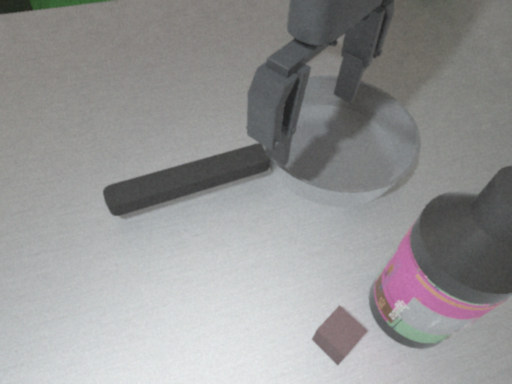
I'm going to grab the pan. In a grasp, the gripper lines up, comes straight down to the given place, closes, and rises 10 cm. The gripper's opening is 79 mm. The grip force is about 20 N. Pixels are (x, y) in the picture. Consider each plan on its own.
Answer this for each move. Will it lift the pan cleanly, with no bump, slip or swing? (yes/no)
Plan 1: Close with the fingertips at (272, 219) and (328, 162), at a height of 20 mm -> no
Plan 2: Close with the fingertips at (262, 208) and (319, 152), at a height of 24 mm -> no
